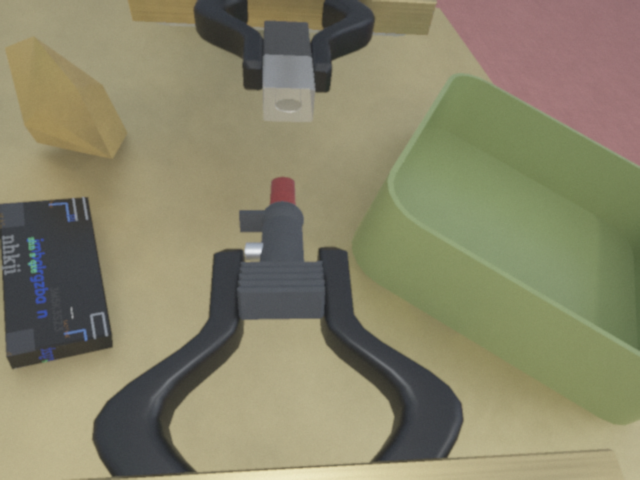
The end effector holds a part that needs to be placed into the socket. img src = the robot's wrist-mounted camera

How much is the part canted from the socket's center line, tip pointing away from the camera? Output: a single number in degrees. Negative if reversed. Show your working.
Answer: If it were straight, the part would be seen about 45° from end-on
It's seen about 27° from end-on
Its tail end leans 45 - 27 = 18° towards the camera, so its tip points away from the camera
Answer: 18
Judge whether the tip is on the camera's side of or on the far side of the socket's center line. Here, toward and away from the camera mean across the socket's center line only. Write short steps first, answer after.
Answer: Tip at [283, 181], socket at [288, 105]
Gap along the axis ≈ 25.3 mm
Pushed straight in, it lands at [281, 129]
Its miss has a component of 23.7 px away from the camera
Scale that way ≈ 2.41 px/mm
Offset = 23.7 / 2.41 = 9.8 mm
Answer: far side
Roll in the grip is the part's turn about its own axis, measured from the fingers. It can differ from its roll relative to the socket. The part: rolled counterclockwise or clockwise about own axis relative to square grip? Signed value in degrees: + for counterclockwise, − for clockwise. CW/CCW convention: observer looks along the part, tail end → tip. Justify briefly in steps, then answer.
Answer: Across its tip, its midline runs from [271, 181] to [294, 181]
Square in the fingers, that would run from [271, 181] to [294, 181]
So it's rolled about 0°
Answer: 0
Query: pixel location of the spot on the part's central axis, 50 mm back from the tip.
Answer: [281, 281]
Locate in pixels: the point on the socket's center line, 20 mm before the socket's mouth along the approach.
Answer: [290, 146]
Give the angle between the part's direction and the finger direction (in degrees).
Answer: 24°
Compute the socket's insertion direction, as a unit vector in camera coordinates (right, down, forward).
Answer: [-0.07, -0.79, 0.61]
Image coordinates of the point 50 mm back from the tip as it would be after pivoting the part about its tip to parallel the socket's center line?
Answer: [286, 325]
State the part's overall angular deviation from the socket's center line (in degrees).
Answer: 19°
